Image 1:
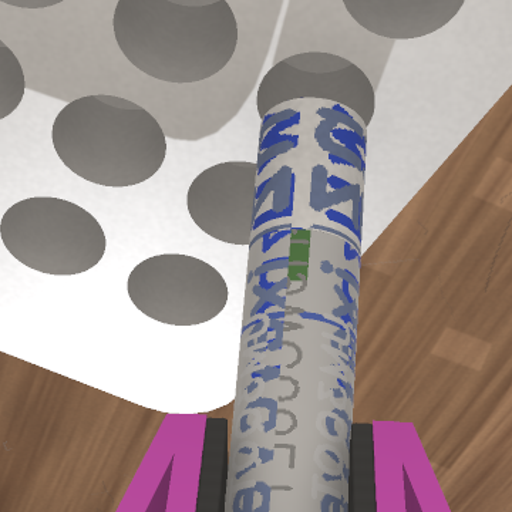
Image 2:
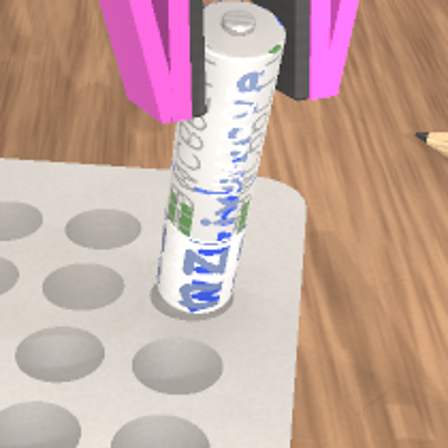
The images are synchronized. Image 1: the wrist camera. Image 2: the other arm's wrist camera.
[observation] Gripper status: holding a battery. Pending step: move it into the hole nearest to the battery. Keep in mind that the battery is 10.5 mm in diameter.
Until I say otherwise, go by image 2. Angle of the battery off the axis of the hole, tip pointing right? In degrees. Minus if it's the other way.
-5
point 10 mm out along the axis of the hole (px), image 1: (312, 168)
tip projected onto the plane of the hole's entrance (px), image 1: (314, 112)
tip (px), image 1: (313, 128)

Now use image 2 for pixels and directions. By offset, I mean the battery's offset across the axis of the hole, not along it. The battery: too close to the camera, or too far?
Too close

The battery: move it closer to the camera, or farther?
Farther

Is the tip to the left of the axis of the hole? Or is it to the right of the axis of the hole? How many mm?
0 mm
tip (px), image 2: (194, 284)
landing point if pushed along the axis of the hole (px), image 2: (194, 300)
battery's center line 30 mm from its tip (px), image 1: (293, 406)
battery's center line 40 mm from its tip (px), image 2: (232, 56)

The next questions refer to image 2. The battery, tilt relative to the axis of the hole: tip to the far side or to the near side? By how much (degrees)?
far side, 15°

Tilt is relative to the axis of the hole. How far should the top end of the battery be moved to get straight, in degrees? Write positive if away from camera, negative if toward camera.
+15°
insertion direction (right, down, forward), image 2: [0.02, 0.83, 0.55]
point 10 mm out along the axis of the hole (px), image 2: (193, 235)
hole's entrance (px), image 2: (191, 295)
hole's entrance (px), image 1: (315, 103)

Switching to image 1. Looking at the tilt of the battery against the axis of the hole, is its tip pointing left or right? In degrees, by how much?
right, 1°

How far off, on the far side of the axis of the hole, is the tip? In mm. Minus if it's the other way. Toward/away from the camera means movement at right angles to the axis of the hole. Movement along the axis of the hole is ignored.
1

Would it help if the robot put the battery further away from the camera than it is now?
No
